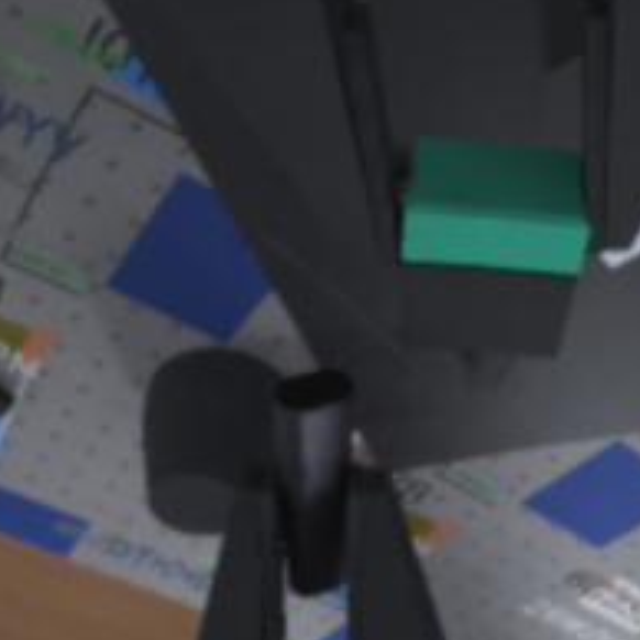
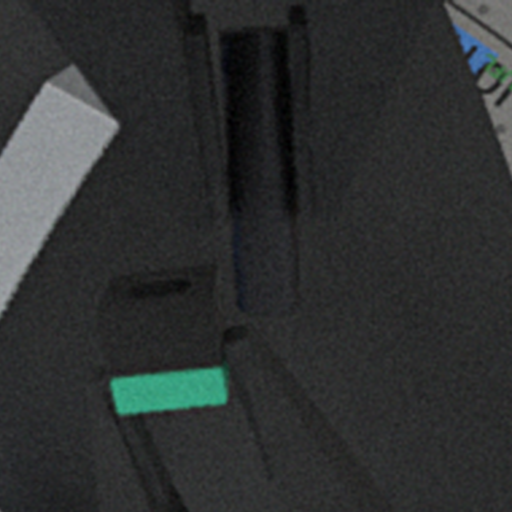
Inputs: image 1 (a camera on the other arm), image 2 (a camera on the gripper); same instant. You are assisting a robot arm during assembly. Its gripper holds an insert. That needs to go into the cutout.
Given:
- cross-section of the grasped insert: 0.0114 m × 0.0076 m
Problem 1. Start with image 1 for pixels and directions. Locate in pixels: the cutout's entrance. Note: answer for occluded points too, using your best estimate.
(477, 310)
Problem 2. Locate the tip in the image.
(314, 388)
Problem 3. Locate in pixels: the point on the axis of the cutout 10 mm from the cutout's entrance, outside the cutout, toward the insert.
(470, 358)
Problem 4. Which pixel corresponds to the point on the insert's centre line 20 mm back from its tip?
(315, 478)
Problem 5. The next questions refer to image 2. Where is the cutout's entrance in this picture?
(159, 286)
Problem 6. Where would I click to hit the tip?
(268, 307)
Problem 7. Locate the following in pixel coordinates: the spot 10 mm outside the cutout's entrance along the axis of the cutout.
(151, 240)
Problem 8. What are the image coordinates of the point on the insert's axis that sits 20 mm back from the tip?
(262, 200)
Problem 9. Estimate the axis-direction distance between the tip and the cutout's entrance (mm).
1.1
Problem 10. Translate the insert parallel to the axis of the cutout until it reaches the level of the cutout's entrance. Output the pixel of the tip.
(268, 313)
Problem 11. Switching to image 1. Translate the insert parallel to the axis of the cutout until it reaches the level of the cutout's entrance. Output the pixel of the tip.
(313, 382)
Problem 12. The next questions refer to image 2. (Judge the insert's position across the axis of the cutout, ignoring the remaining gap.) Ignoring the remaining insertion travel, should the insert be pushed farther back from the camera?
Yes.
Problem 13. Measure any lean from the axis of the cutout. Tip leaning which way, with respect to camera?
Toward the camera.
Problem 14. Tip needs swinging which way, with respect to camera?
Away from the camera.
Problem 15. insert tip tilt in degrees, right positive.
-2
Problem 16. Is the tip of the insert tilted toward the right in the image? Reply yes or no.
no
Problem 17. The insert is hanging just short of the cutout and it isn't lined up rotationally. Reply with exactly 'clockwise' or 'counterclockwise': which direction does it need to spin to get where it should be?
counterclockwise
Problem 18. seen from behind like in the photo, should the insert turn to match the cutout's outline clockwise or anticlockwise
anticlockwise
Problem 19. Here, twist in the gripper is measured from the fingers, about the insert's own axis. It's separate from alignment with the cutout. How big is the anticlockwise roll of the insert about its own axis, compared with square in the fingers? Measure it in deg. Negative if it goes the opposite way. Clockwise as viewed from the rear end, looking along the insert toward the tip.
-22
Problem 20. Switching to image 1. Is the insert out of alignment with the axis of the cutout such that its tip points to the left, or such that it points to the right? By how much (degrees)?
1° right
